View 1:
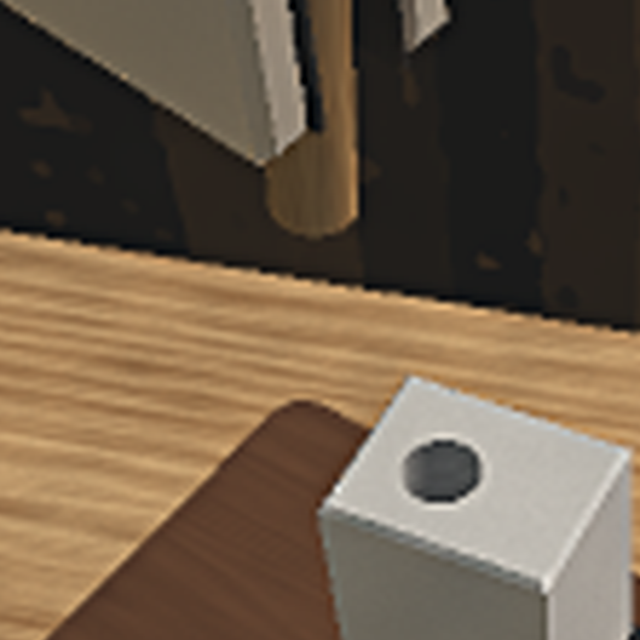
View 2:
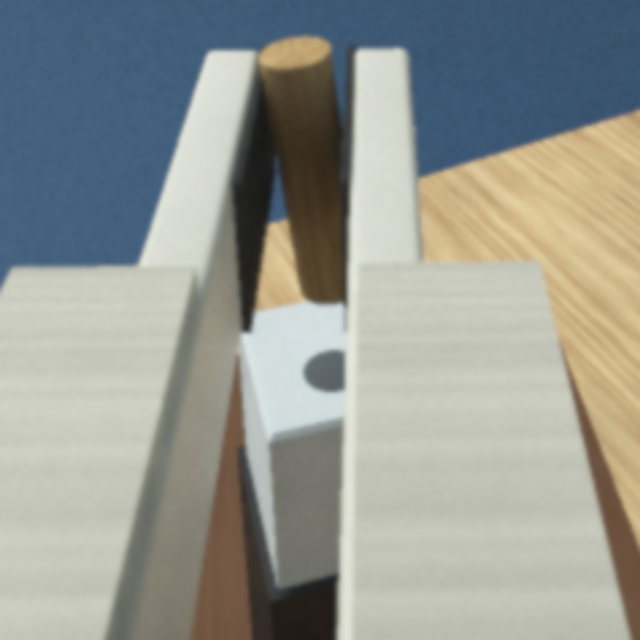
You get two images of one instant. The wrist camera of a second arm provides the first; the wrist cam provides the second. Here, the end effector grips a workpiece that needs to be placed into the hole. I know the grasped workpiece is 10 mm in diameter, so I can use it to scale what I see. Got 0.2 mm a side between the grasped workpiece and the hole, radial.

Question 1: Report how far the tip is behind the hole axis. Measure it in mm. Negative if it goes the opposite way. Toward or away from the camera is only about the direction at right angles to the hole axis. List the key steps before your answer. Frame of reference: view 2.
View 2: tip at (332, 284), hole at (332, 370)
View 1: tip at (313, 206), hole at (441, 471)
Let g be the gap along the axis, d the offset away from view 2's camera, and s the offset to the right in view 2
s ≈ 0.4 mm
In view 2 it looks 12.4 mm out along the axis: 0.73 g + 0.68 d = 12.4
In view 1 it looks 29.1 mm out along the axis: 0.7 g - 0.5 d - 0.51 s = 29.1
Solving: g = 31.1 mm, d = -15.1 mm
Final answer: -15.1

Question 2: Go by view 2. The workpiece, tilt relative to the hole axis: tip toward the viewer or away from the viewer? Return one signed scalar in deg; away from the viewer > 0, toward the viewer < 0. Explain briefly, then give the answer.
If it were straight, the workpiece would be seen about 52° from end-on
It's seen about 53° from end-on
Its top leans 53 - 52 = 1° away from the viewer, so its tip points toward the viewer
Final answer: -1

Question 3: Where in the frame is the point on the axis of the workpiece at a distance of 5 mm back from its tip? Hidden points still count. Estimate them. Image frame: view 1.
(311, 165)

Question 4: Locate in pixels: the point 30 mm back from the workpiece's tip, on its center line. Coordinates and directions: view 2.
(304, 111)

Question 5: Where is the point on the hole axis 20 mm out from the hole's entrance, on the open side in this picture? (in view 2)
(329, 278)

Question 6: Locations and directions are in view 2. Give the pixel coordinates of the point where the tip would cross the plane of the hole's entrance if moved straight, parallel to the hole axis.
(337, 437)

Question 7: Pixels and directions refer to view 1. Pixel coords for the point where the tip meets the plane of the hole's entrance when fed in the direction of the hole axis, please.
(348, 419)

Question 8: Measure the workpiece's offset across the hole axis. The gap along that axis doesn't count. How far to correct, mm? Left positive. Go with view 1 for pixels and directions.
-10.8 mm

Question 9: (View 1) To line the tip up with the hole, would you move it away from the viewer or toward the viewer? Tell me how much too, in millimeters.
toward, 10.6 mm

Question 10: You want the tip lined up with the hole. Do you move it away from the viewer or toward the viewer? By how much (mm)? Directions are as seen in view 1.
toward, 10.6 mm
